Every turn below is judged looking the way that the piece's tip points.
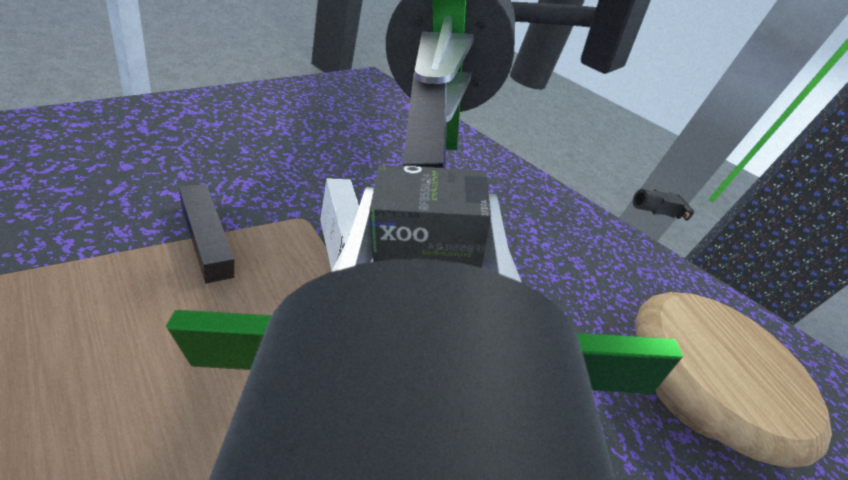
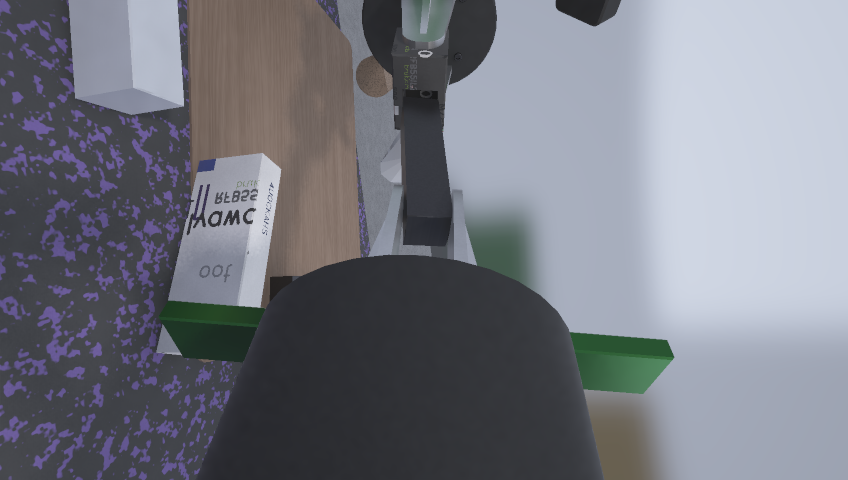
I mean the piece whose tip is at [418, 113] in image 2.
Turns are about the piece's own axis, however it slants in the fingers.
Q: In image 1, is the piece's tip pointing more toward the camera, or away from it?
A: toward
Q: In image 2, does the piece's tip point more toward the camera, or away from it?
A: away
